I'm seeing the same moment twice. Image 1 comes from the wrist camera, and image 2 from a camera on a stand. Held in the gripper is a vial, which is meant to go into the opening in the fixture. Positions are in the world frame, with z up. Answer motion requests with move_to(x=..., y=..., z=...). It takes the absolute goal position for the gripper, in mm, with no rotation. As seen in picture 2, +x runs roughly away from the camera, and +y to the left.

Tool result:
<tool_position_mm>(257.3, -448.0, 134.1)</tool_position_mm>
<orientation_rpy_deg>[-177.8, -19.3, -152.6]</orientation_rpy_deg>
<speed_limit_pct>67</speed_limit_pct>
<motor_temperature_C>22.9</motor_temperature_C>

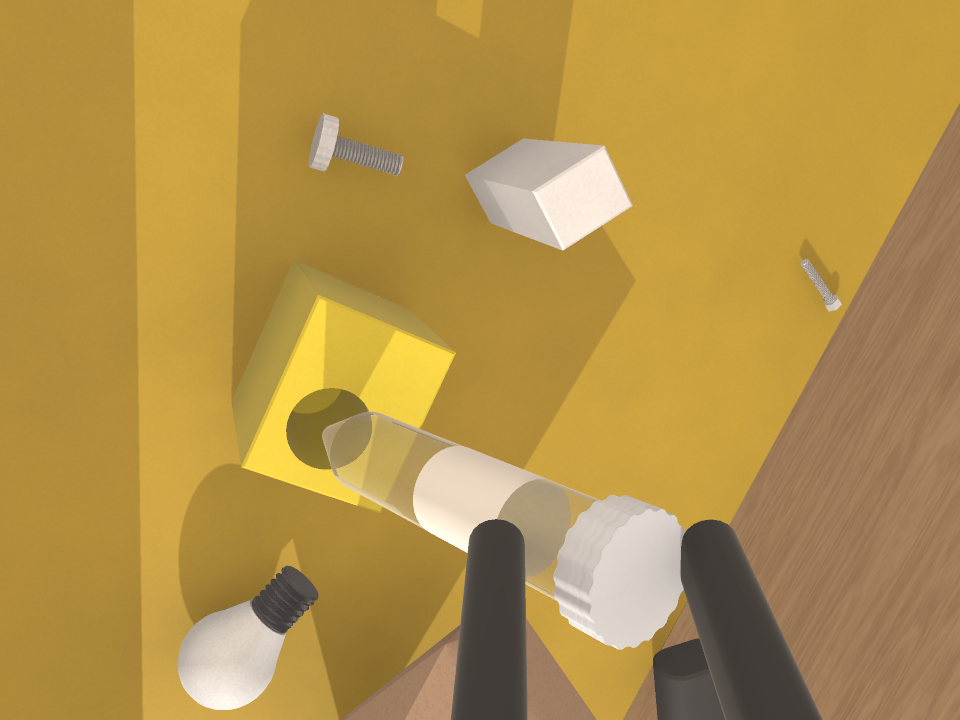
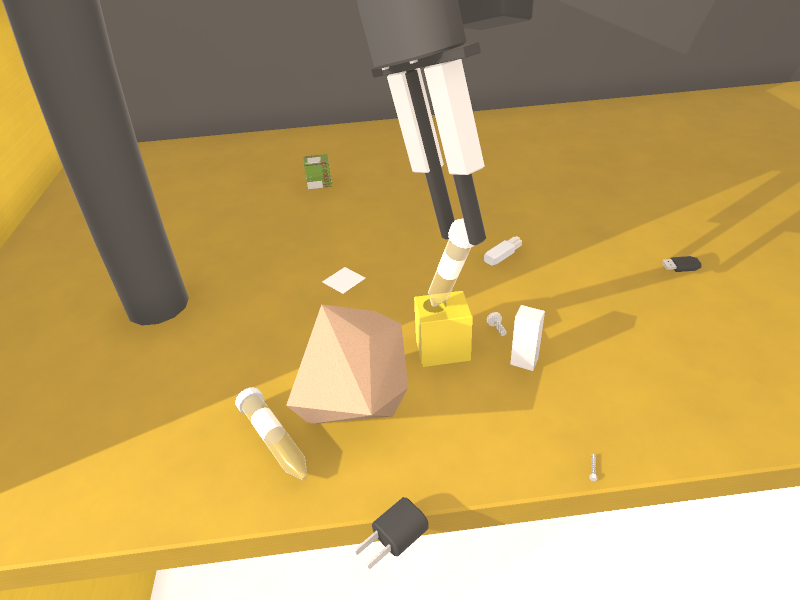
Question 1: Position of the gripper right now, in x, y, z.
(257.3, -448.0, 134.1)
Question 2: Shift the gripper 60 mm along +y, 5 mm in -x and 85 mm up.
move_to(x=252.3, y=-388.0, z=219.1)
